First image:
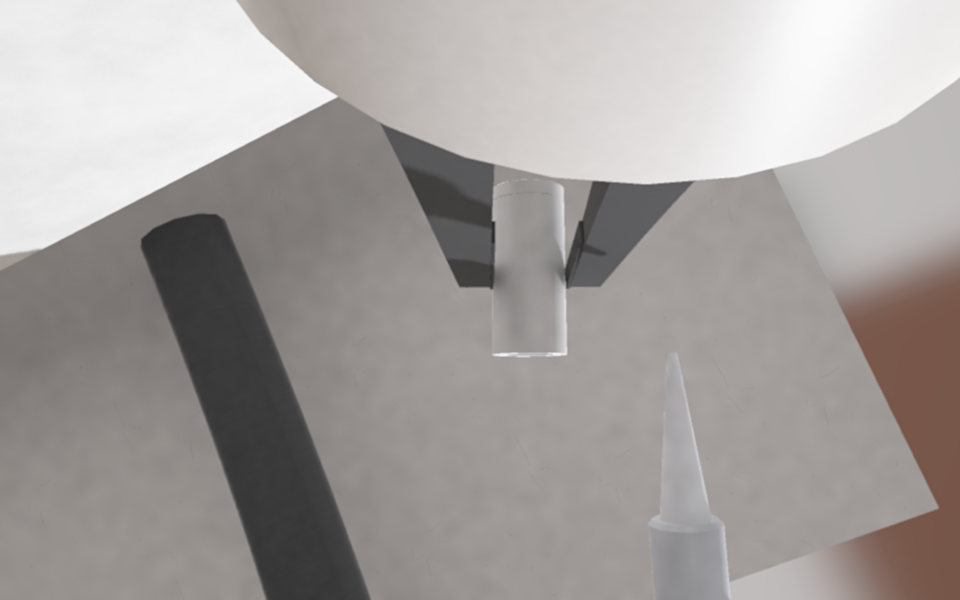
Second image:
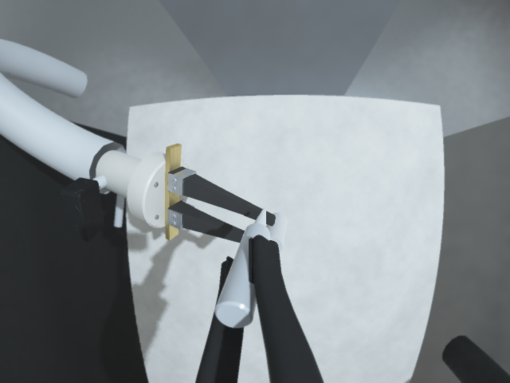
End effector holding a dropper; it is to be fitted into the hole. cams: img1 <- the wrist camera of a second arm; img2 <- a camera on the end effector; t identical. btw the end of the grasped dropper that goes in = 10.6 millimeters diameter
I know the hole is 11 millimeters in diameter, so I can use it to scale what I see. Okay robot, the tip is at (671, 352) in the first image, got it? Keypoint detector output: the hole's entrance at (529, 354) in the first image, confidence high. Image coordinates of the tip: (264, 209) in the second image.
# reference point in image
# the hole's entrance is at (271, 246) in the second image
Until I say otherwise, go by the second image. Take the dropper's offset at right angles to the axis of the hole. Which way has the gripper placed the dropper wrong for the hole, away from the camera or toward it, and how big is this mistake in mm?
Toward the camera, 29.4 mm.
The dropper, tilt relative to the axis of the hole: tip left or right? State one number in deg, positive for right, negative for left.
-2
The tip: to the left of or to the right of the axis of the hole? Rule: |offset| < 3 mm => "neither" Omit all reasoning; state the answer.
Left
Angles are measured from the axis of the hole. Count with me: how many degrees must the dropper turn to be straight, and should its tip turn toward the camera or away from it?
3 degrees, toward the camera.
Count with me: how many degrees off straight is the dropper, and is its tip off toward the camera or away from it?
3 degrees, away from the camera.
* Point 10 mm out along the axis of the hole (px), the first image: (530, 398)
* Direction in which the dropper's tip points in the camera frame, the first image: [-0.06, -0.99, 0.09]
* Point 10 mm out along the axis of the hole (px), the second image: (269, 253)
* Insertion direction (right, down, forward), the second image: [0.19, -0.41, 0.89]
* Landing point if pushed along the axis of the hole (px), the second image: (264, 209)
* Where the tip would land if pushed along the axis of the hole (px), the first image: (671, 351)
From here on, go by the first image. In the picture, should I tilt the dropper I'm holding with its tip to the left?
No
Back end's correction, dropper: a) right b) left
b
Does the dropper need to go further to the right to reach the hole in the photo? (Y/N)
N
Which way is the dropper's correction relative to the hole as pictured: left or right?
Left
